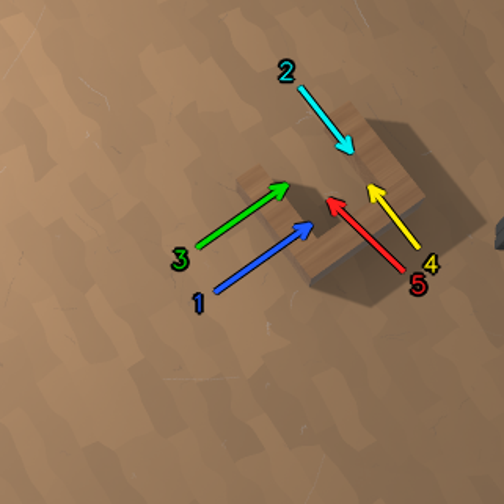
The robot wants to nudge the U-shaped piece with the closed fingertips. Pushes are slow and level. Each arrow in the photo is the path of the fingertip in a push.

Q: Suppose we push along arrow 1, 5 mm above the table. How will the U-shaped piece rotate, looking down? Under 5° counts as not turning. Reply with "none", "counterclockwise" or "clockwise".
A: none
